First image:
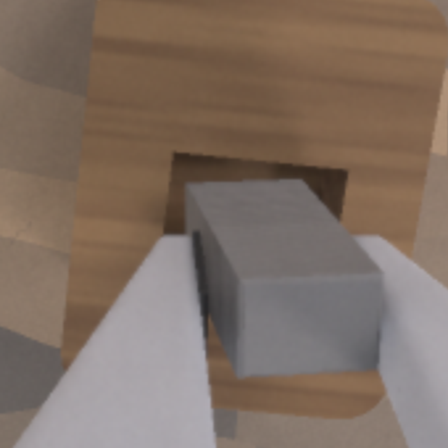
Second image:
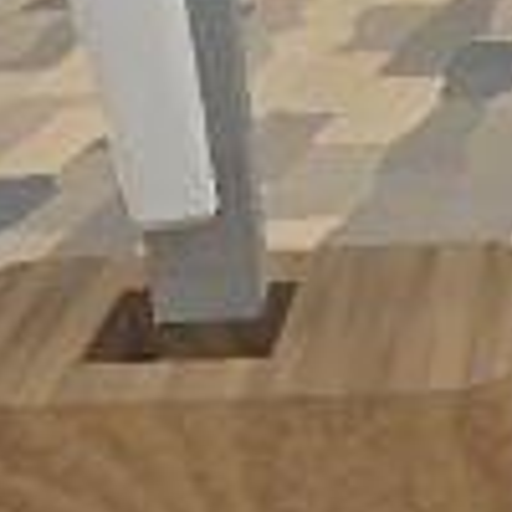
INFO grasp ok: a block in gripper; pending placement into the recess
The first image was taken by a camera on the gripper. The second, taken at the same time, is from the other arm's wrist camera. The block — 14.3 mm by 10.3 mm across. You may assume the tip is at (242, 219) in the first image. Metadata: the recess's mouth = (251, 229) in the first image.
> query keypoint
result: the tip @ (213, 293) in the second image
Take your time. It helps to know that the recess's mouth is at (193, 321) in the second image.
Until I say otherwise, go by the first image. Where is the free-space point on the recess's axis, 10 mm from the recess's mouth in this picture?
(260, 257)

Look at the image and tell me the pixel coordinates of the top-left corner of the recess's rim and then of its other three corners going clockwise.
(173, 151), (348, 169), (327, 304), (156, 287)

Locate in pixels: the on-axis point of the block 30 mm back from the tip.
(305, 318)

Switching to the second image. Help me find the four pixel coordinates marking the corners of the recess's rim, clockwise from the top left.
(123, 288), (300, 281), (270, 358), (77, 365)

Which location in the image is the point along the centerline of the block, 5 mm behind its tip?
(207, 245)

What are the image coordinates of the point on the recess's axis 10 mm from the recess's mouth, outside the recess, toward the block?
(182, 222)

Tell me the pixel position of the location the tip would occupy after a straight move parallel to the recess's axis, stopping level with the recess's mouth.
(215, 315)

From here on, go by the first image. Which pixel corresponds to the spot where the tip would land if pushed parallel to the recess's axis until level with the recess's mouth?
(240, 213)

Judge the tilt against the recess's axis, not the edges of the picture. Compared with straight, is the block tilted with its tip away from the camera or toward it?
It's tilted with its tip toward the camera.

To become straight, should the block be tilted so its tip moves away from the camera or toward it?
It should be tilted so its tip moves away from the camera.

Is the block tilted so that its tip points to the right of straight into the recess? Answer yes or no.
no

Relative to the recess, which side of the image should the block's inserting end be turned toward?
Right

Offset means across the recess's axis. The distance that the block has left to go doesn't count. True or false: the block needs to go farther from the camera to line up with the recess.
True

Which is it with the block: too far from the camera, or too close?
Too close to the camera, 2.4 mm.

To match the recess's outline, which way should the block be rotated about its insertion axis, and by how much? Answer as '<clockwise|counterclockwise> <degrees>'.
clockwise 6

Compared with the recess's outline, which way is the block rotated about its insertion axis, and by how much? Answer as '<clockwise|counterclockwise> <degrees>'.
counterclockwise 6
